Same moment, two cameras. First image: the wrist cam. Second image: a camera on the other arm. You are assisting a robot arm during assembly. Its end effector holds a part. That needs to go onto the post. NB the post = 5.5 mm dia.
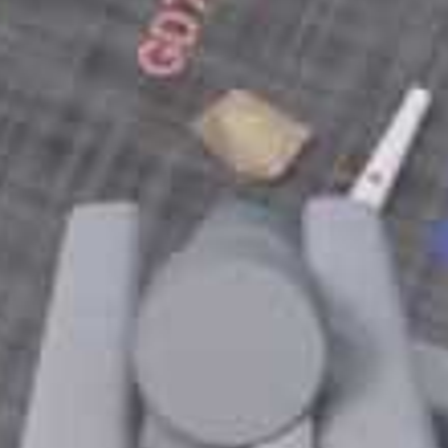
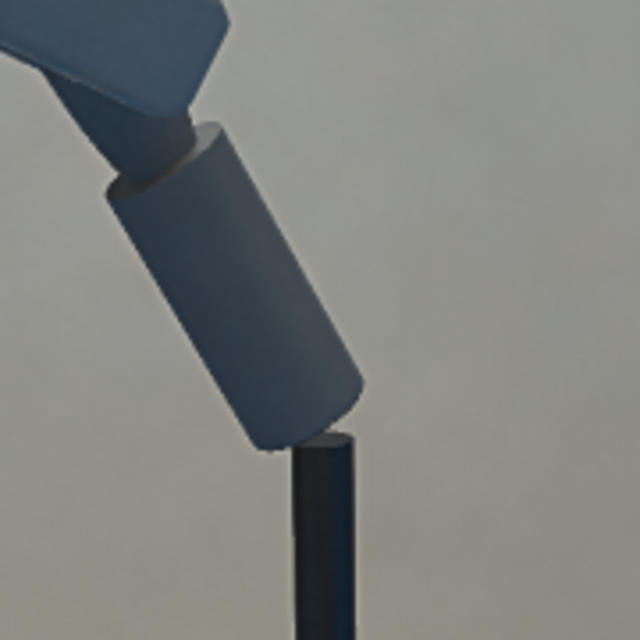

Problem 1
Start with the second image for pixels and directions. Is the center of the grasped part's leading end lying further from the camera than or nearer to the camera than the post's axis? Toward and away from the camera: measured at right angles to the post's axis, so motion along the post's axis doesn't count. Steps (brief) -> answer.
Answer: The second image: leading end at (309, 414), post at (322, 439)
The first image: leading end at (244, 263), post at (229, 259)
Let g be the gap along the axis, d the offset away from the second image's camera, and s the offset to the right in the second image
s ≈ -1.1 mm
In the second image it looks 2.1 mm out along the axis: 0.97 g + 0.25 d = 2.1
In the first image it looks 1.4 mm across the axis (right is positive): -0.94 d + 0.35 s = 1.4
Solving: g = 2.7 mm, d = -1.9 mm
Answer: nearer

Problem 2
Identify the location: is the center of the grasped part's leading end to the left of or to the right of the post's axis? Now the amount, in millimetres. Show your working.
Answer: Leading end at (309, 414), post at (322, 439)
Gap along the axis ≈ 2.6 mm
Pushed straight on, it lands at (310, 445)
Its miss has a component of 12.5 px to the left
Scale that way ≈ 11.76 px/mm
Offset = 12.5 / 11.76 = 1.1 mm
Answer: 1.1 mm left

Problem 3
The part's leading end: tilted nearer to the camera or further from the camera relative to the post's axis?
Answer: further

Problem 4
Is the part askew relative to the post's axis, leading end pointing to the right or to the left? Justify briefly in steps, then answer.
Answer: Leading end at (309, 414)
20 mm back along its center line: (190, 209)
If it were straight, that would be at (305, 167)
The difference has a component of 114.5 px to the left
At about 12.42 px/mm, that's 114.5 / 12.42 = 9.2 mm
Its tail end leans asin(9.2 / 20) = 27° that way, so its leading end points to the right
Answer: right
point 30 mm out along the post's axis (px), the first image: (227, 108)
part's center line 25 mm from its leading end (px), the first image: (239, 291)
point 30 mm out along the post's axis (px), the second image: (316, 67)
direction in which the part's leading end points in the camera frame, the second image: [0.50, 0.72, 0.48]
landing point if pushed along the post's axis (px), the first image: (244, 275)
